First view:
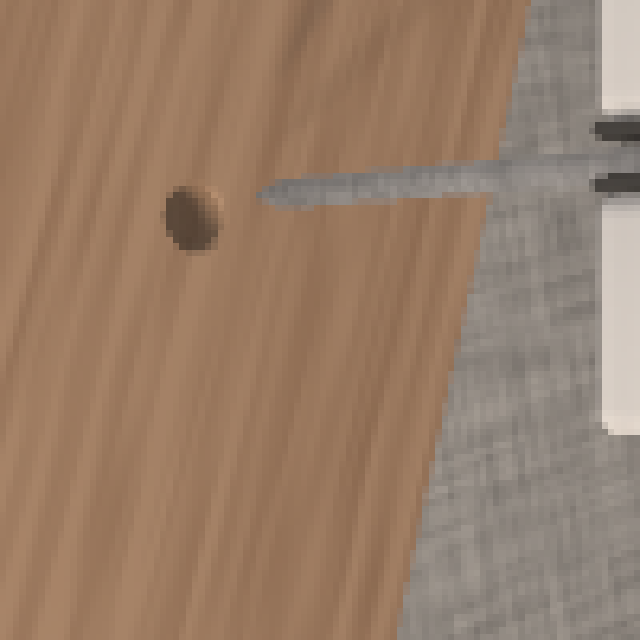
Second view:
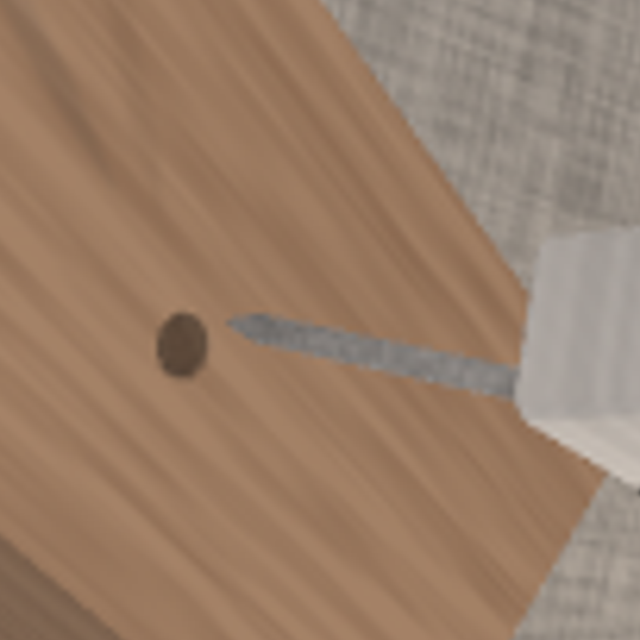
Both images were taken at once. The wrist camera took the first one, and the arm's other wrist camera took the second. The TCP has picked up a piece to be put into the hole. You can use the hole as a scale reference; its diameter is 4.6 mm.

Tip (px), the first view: (256, 196)
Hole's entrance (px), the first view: (195, 217)
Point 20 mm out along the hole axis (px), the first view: (374, 196)
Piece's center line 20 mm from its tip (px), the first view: (444, 180)
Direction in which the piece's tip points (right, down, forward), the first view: [-0.71, 0.00, 0.70]
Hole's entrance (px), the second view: (184, 344)
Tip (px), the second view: (226, 321)
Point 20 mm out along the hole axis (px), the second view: (389, 390)
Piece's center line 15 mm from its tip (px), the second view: (387, 356)
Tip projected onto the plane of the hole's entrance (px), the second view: (182, 312)
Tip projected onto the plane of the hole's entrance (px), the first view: (218, 200)
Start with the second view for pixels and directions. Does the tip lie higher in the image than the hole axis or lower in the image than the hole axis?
Higher
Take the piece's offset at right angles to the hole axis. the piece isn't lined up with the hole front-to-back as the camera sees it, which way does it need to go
back, away from the camera
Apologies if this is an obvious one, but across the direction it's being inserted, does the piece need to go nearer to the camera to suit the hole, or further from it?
further
